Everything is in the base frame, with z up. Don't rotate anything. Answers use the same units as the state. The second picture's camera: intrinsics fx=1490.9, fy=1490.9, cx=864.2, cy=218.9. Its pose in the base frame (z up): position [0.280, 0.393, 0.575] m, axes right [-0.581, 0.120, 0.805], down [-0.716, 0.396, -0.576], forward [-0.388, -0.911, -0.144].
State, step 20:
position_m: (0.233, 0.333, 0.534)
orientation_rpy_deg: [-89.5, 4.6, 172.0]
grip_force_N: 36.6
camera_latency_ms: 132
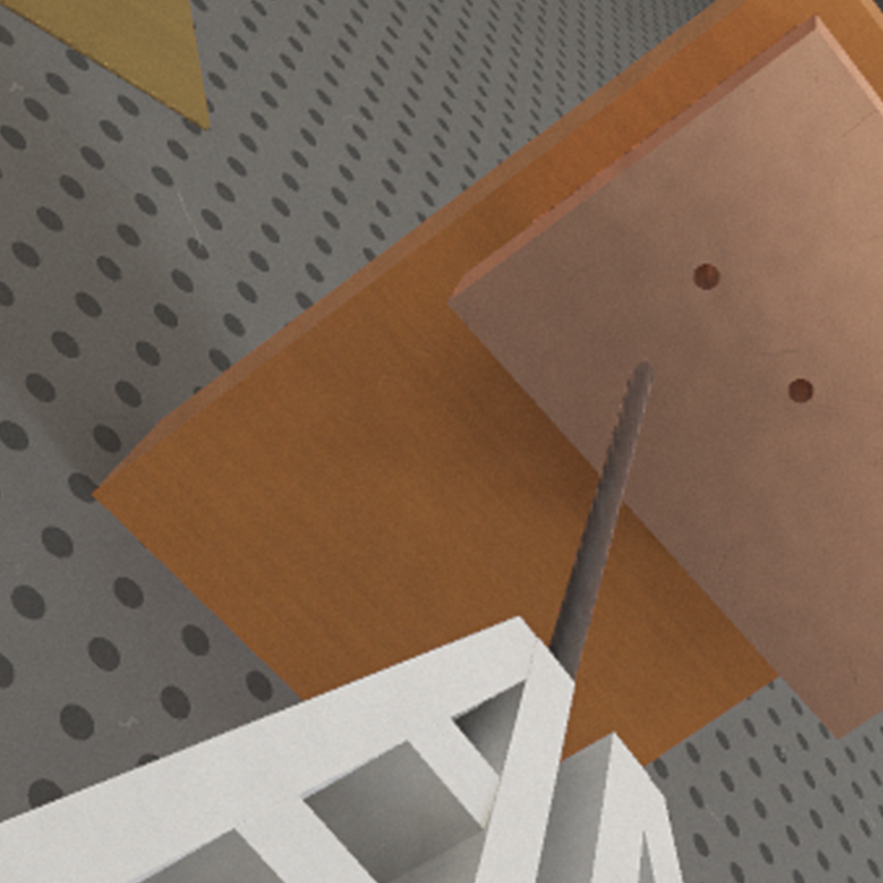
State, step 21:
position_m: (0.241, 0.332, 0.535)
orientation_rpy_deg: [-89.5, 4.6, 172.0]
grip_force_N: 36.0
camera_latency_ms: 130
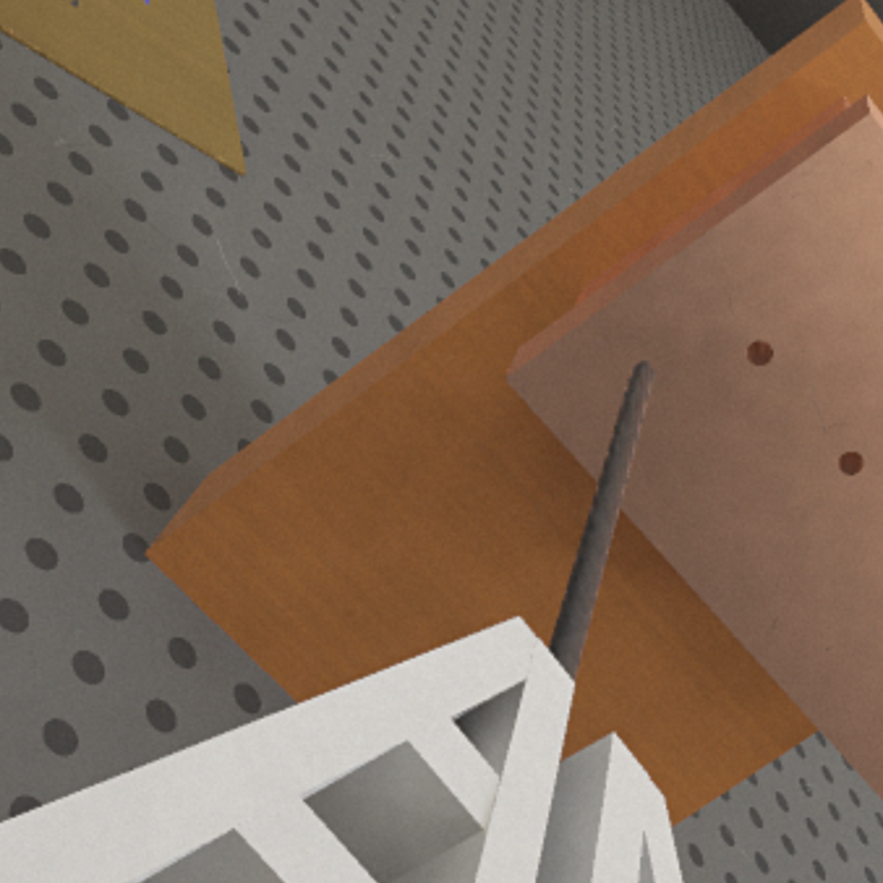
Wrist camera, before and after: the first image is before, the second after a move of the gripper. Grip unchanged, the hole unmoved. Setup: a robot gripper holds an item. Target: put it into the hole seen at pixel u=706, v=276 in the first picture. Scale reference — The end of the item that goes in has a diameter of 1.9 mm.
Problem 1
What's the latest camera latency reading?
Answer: 130 ms
